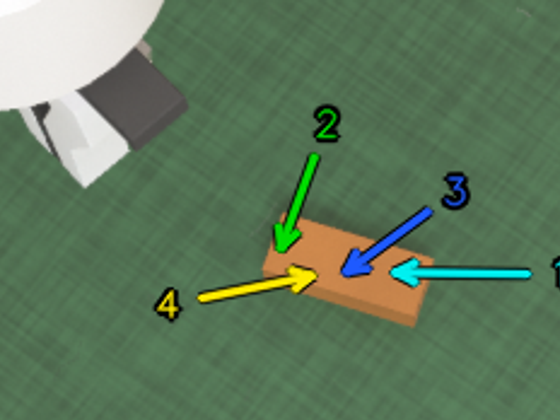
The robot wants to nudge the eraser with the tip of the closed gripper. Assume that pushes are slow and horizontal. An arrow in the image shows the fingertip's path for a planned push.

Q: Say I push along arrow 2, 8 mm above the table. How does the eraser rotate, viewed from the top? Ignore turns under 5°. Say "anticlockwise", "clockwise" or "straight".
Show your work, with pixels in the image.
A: The push goes from [314, 156] to [280, 248].
In the image, it goes mostly down.
The center of mass is at [348, 270].
The push's line passes left of the center of mass.
Pushing down, left of the center of mass, turns it counterclockwise.
Answer: anticlockwise
